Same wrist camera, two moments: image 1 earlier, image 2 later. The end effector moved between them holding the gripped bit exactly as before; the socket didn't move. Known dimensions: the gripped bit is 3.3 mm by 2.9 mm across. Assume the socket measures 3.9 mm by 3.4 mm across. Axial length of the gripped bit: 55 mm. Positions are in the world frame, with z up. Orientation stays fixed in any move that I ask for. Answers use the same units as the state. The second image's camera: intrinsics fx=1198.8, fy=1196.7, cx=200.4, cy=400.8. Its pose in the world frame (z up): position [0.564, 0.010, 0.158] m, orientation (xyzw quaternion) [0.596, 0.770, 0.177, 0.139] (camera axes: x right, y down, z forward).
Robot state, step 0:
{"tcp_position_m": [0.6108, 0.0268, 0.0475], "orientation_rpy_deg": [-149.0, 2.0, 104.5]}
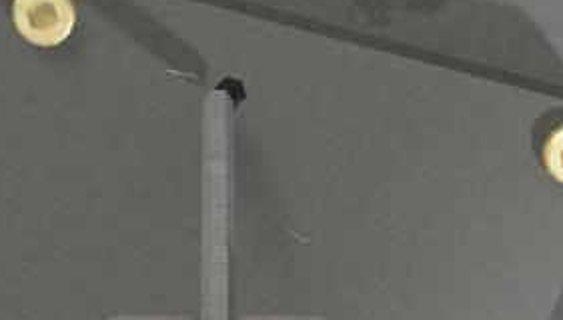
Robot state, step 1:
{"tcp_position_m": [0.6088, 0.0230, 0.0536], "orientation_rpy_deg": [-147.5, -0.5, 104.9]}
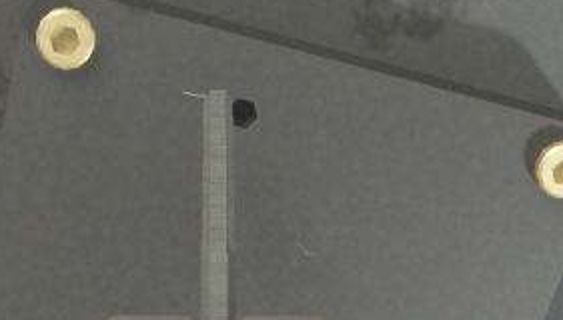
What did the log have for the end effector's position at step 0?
[0.6108, 0.0268, 0.0475]
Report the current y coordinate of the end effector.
0.0230 m
